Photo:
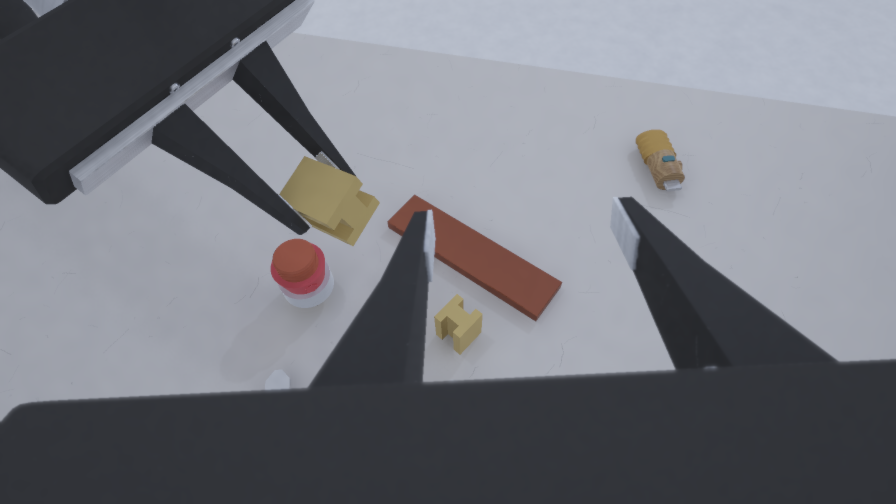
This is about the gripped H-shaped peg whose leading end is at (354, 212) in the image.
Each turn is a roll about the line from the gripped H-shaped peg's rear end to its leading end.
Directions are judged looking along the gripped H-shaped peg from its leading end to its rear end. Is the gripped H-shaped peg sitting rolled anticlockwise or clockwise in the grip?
anticlockwise
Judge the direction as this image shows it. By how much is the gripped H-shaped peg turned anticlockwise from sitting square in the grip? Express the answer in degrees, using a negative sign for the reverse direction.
16
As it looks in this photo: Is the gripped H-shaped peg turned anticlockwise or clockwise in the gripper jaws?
anticlockwise
